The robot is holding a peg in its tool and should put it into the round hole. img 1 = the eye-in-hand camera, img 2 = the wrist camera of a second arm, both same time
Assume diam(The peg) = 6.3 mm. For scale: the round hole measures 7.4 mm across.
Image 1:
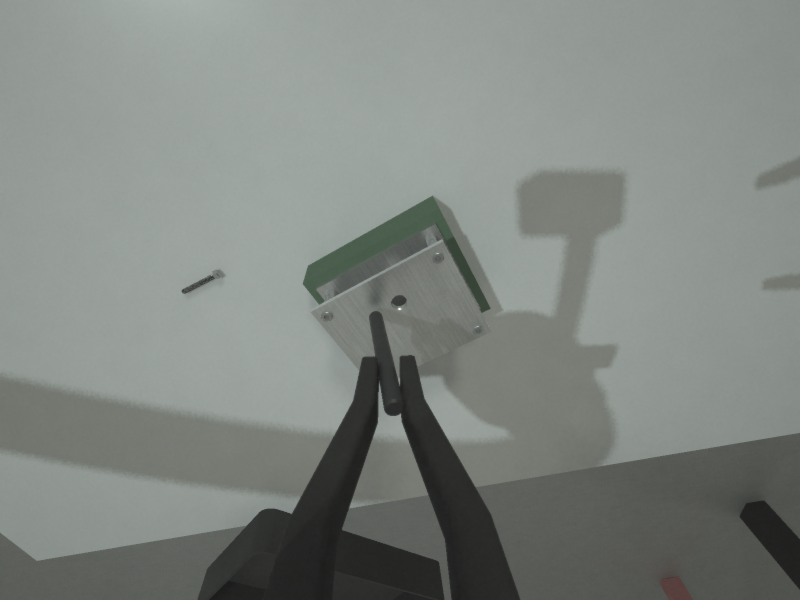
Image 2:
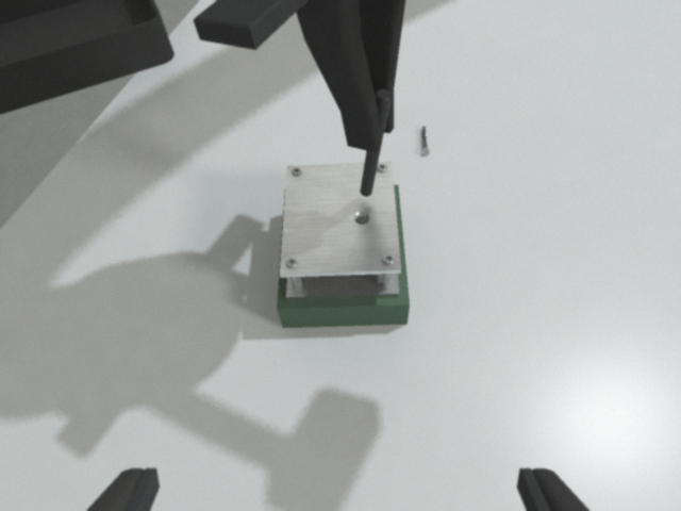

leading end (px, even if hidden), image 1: [375, 316]
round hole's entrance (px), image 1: [399, 302]
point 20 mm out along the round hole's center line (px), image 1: [402, 326]
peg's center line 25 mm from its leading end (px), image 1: [380, 342]
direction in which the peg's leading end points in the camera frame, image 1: [-0.14, -0.37, 0.92]
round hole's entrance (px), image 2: [362, 218]
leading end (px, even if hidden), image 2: [365, 192]
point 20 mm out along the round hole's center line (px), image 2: [361, 191]
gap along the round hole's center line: 6.1 mm
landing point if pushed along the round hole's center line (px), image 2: [366, 200]
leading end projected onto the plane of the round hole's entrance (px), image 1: [375, 309]

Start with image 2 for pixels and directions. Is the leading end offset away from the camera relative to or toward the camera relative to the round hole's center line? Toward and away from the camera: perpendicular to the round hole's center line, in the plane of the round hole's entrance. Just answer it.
away

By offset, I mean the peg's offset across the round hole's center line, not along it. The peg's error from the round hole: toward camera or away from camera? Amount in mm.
Away from camera, 11.8 mm.

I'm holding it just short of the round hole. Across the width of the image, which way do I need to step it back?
To the left.

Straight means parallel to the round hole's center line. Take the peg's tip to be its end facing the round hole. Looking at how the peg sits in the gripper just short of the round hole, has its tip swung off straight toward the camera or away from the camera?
Its tip has swung 8° away from the camera.

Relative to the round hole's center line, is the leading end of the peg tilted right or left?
left

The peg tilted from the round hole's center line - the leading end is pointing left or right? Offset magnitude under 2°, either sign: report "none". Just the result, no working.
left
